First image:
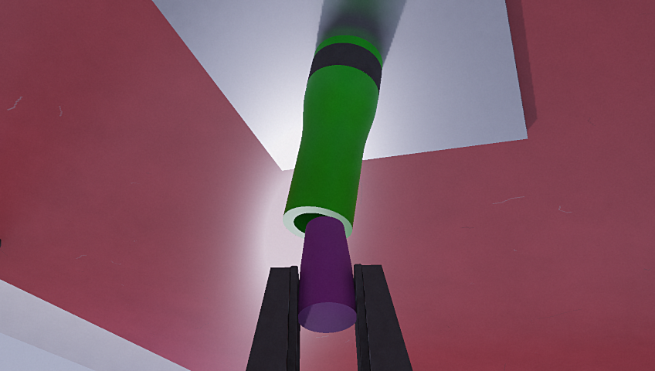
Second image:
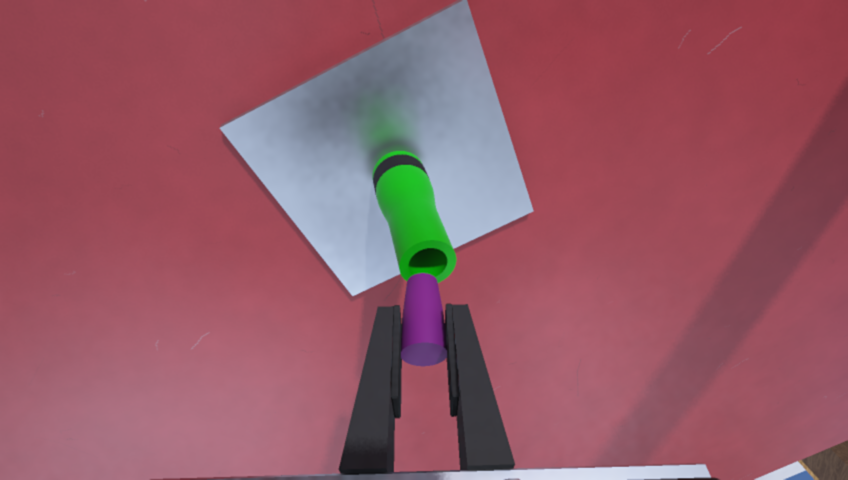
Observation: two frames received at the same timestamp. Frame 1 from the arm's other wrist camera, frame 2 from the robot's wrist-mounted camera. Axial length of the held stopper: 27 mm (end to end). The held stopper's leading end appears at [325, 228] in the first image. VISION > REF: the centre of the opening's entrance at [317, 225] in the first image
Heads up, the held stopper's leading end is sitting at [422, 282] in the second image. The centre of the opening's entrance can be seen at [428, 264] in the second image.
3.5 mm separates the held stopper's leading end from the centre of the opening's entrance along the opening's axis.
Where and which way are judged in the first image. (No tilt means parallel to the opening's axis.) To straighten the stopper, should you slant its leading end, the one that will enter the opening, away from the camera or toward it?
toward

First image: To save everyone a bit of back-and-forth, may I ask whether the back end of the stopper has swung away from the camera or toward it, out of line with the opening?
Toward

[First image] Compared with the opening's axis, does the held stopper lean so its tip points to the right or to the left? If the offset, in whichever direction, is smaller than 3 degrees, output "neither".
Left

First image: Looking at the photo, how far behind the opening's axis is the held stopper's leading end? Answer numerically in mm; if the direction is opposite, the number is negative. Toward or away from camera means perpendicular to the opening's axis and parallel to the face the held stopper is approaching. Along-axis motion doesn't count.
-5

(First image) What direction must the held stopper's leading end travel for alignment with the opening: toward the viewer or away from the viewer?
Away
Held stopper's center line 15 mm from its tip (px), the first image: [326, 274]
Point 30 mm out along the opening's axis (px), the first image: [298, 327]
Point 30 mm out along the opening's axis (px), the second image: [449, 328]
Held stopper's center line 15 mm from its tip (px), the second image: [423, 319]
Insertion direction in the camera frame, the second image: [-0.20, -0.57, 0.79]
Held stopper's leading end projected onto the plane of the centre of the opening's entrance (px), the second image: [420, 276]
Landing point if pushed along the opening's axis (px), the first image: [327, 217]

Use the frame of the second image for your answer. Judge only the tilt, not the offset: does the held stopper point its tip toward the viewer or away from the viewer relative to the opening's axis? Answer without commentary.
Toward

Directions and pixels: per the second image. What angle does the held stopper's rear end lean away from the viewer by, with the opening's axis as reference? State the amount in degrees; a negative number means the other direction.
+8
